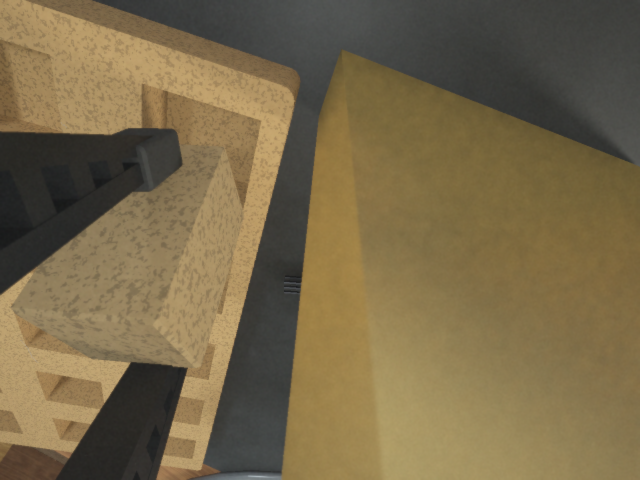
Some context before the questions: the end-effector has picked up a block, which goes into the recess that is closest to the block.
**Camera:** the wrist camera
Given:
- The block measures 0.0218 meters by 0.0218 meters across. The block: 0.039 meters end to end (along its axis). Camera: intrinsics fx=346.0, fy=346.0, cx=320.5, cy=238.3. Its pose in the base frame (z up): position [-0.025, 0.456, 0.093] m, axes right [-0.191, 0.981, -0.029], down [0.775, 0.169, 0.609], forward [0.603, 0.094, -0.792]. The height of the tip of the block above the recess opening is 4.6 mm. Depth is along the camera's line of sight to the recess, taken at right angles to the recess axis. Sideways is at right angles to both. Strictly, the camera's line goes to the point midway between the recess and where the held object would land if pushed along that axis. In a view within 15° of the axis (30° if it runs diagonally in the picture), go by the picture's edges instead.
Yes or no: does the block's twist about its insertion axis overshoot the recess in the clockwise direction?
No

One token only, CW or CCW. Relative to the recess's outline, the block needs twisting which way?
CW

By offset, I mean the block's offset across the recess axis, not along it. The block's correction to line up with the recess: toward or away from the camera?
Toward

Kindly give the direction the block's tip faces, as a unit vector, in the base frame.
[-0.28, 0.00, -0.96]

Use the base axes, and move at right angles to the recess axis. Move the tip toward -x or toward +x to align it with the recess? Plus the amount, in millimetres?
4.3 mm -x

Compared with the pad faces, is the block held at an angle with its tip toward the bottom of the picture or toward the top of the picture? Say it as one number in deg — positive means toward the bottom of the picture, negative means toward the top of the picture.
-25

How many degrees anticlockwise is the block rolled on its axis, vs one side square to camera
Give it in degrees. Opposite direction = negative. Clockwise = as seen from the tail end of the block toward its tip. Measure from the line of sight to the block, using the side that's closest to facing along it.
33

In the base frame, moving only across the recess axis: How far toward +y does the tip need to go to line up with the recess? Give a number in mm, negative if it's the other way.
0.4

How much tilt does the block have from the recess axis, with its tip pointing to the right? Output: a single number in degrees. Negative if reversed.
-8

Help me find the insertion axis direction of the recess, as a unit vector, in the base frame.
[0.00, 0.00, -1.00]

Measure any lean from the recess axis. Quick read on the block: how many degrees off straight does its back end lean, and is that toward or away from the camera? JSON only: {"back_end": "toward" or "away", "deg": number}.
{"back_end": "away", "deg": 14}

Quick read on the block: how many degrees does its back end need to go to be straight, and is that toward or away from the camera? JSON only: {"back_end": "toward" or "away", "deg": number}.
{"back_end": "toward", "deg": 14}

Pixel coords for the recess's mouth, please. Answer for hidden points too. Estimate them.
[197, 155]

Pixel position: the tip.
[190, 180]

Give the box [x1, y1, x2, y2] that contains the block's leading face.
[128, 142, 241, 211]

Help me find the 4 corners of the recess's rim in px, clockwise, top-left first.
[141, 83], [261, 120], [242, 212], [142, 186]

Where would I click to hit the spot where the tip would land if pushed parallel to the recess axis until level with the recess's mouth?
[196, 171]

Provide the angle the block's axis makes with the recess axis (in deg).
16
